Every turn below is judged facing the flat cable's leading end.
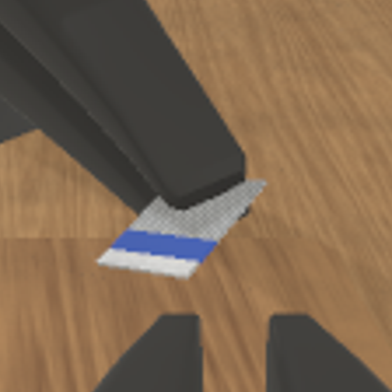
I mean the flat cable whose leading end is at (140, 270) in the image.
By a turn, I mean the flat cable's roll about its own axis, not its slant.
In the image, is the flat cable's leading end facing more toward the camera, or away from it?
toward
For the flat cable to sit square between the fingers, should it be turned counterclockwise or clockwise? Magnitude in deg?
clockwise, 15.4°
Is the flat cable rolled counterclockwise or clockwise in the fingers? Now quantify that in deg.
counterclockwise, 15.4°
